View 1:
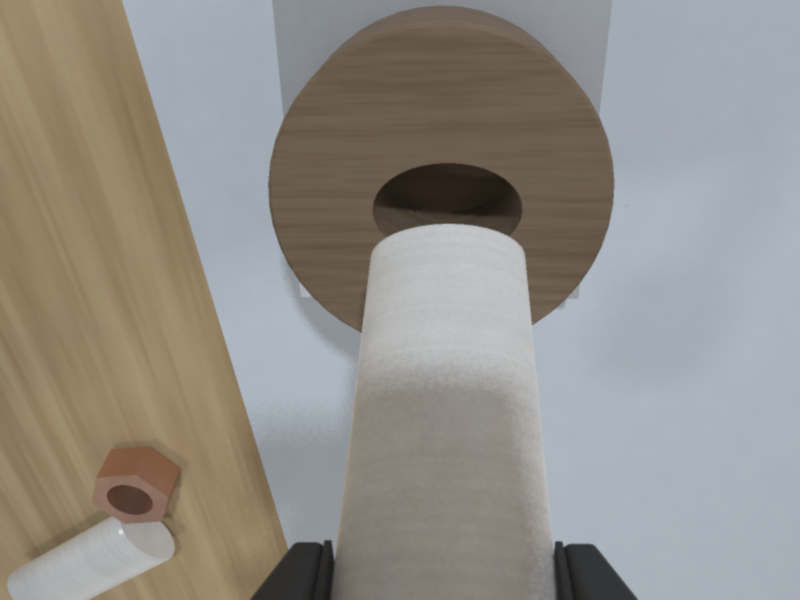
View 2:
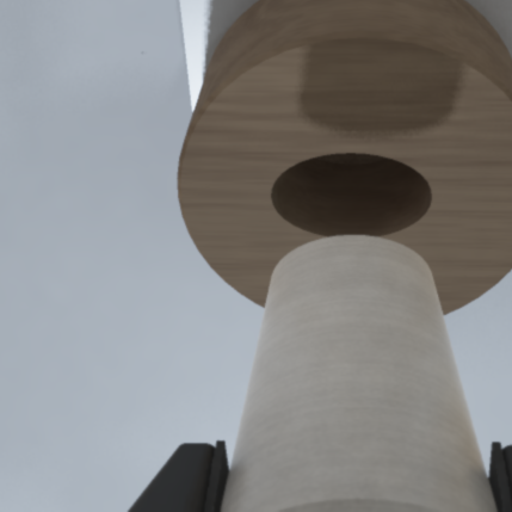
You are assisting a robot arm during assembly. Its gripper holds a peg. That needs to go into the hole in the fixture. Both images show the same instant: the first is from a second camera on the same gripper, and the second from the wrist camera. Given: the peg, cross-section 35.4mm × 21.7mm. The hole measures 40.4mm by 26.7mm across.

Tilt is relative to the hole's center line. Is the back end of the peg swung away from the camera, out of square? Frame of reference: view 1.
Yes

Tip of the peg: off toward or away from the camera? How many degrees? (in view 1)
Toward, 19°

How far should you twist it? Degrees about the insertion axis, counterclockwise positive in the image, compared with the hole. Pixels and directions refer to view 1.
-2
